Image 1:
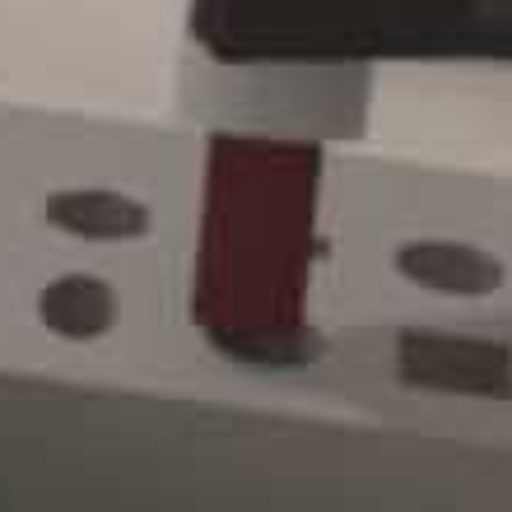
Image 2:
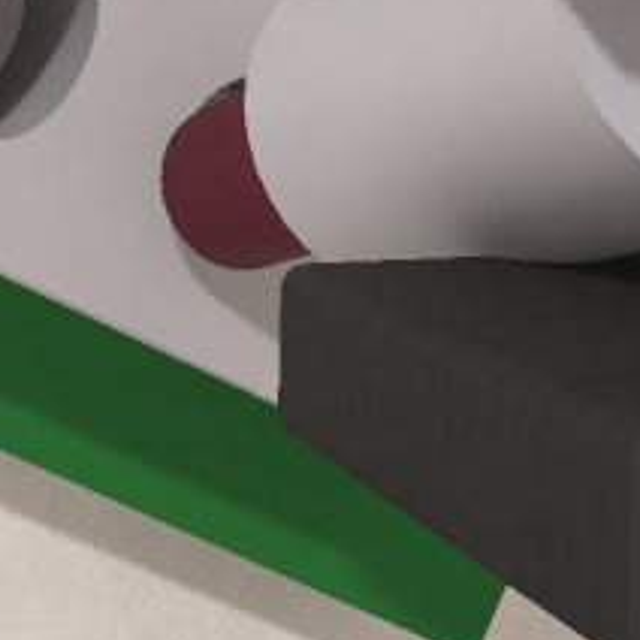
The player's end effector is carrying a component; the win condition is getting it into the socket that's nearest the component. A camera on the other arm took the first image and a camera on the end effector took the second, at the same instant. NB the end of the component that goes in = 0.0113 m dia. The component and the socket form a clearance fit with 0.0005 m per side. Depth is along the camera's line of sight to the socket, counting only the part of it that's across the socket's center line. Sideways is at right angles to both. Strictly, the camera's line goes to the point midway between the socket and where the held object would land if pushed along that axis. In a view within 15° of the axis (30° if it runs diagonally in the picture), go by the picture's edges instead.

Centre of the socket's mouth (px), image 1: (266, 334)
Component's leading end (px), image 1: (245, 326)
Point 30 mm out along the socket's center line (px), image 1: (315, 63)
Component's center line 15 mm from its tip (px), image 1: (262, 177)
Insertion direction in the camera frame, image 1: [-0.10, 0.86, 0.49]
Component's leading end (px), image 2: (232, 187)
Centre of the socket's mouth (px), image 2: (265, 164)
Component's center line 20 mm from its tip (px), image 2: (396, 124)
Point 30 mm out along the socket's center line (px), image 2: (501, 246)
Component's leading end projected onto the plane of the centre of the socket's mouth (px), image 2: (221, 183)
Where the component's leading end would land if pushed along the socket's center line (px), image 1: (242, 343)
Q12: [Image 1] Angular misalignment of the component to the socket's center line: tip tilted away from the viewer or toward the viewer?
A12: Toward
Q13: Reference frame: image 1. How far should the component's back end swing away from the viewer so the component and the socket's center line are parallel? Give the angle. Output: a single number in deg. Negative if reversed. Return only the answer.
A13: -19.7
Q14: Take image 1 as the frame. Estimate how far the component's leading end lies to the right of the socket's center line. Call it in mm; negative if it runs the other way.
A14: -2
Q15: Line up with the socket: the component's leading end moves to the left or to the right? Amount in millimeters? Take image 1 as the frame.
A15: 2 mm right
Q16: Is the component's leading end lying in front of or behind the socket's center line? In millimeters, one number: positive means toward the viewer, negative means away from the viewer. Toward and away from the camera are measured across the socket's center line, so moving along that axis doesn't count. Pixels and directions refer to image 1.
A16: 3
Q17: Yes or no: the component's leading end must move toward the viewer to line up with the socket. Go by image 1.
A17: No
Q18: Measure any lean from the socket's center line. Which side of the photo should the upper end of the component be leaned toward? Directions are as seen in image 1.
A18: The right.
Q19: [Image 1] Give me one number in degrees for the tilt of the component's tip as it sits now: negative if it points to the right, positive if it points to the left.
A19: -3.6°
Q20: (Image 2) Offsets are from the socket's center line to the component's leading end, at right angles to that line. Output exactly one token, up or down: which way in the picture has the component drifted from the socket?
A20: down
